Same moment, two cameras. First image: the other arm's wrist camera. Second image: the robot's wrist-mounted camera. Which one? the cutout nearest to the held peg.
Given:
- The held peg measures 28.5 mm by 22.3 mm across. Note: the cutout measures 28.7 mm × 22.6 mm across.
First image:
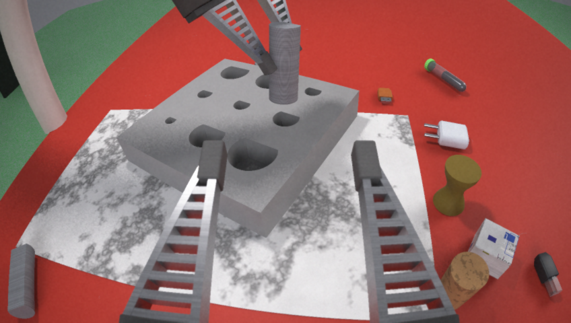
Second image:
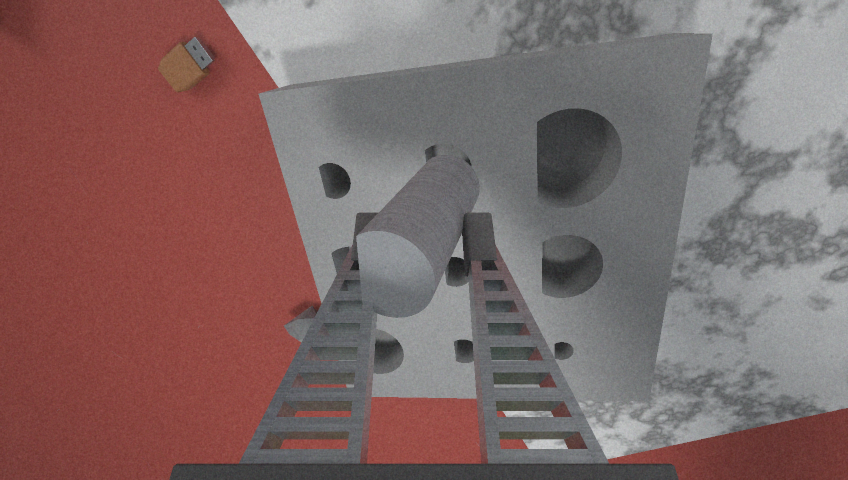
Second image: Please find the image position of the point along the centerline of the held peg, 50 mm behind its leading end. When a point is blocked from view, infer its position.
(412, 237)
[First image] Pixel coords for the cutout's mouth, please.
(286, 118)
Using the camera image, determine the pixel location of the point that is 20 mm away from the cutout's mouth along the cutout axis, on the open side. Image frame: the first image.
(284, 102)
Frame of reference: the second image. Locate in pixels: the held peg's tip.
(447, 186)
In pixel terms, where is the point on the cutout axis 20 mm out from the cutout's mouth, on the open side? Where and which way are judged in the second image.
(439, 185)
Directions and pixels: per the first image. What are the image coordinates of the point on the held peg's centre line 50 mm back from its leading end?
(284, 50)
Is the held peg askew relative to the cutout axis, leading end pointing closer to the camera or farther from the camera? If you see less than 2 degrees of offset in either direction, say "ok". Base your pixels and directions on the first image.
closer
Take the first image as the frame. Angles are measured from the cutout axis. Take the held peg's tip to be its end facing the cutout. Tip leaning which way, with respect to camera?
Toward the camera.
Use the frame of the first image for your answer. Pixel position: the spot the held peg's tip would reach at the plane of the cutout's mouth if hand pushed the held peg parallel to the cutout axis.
(285, 121)
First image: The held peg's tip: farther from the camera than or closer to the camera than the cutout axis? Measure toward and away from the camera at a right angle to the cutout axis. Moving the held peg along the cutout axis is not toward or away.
closer
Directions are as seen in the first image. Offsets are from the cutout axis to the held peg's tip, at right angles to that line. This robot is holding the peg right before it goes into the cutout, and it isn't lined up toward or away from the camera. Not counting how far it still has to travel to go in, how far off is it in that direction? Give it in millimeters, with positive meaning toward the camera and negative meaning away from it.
+4.8 mm
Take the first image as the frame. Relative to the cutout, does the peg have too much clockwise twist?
Yes.
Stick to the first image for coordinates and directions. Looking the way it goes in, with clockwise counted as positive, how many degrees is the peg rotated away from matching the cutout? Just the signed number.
+7.5
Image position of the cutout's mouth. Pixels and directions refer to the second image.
(443, 171)
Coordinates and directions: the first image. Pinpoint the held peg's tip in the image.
(283, 98)
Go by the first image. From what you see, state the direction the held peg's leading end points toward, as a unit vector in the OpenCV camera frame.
[-0.03, 0.79, 0.61]
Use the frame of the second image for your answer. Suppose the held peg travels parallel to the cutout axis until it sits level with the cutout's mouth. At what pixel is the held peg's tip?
(452, 167)
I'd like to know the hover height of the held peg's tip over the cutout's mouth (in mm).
28.6 mm
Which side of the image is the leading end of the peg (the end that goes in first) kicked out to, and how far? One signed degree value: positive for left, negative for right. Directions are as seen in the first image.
5.6°
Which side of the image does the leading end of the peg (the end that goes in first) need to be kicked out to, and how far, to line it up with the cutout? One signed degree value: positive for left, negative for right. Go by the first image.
-5.6°
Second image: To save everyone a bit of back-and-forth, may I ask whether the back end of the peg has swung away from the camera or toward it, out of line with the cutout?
Away
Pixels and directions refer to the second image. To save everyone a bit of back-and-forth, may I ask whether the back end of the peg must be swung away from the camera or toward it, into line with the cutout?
Toward
